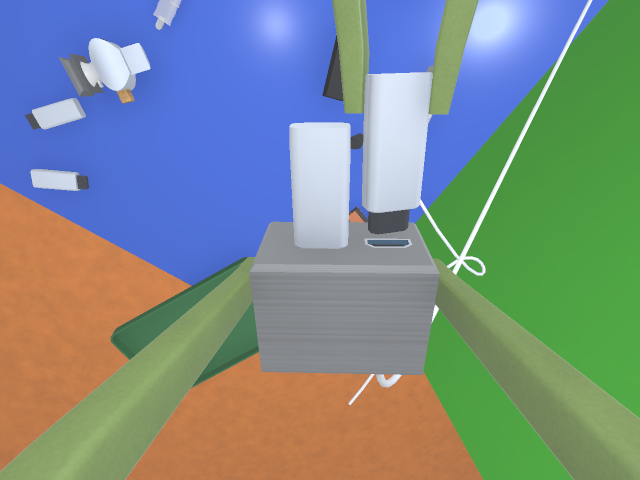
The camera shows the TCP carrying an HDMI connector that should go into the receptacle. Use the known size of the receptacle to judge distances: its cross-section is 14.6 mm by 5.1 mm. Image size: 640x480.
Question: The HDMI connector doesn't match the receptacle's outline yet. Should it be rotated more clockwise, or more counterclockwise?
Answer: It should be rotated more clockwise.
